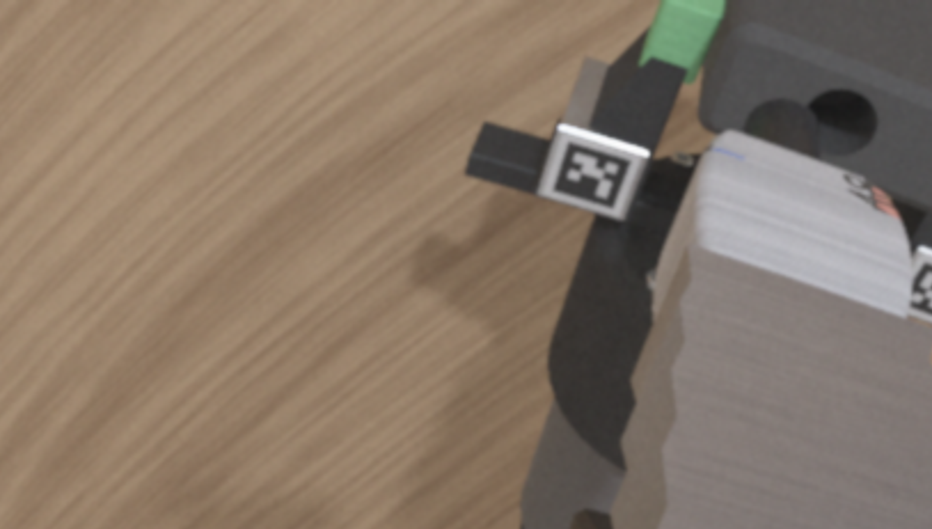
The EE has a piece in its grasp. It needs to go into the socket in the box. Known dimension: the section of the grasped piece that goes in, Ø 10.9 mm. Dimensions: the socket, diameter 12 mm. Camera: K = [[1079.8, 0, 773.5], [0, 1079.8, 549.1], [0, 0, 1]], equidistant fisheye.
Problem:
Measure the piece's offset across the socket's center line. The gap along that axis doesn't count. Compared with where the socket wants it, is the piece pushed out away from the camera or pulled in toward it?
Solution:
Pulled in

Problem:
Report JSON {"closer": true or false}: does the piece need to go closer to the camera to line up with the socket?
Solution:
{"closer": false}

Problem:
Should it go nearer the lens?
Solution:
No

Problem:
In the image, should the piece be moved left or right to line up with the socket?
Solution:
Right
